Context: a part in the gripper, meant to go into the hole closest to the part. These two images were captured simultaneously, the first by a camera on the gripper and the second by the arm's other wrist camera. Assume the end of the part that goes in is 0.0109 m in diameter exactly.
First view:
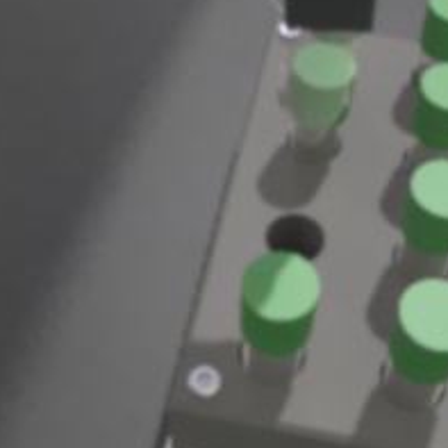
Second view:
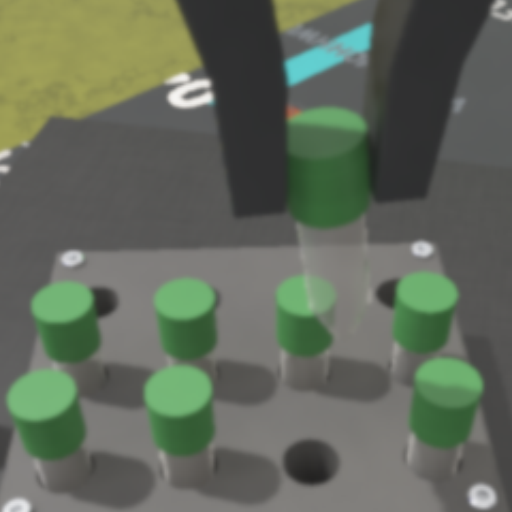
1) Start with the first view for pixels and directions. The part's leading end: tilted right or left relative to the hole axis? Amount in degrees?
Right, 1°

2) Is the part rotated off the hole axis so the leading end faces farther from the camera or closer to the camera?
Closer

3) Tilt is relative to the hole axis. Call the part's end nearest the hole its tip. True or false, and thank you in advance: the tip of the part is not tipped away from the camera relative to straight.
True

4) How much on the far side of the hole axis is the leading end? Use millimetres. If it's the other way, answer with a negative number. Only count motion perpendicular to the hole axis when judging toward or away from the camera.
-5.3

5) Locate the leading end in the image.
(309, 140)

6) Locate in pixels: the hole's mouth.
(295, 238)

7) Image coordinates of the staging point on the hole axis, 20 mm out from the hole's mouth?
(302, 179)

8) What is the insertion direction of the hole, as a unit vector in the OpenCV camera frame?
[-0.06, 0.65, 0.75]

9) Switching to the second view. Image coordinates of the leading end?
(343, 336)

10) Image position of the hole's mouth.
(311, 461)

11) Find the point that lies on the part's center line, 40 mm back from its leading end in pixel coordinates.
(323, 155)

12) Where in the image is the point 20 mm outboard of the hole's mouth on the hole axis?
(313, 402)

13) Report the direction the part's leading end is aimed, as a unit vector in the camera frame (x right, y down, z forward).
[0.13, 0.67, 0.73]

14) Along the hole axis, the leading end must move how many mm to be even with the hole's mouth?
37.7 mm

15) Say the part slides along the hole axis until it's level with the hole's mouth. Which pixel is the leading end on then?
(335, 458)

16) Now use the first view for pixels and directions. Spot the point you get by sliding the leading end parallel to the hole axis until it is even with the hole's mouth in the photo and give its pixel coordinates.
(294, 259)
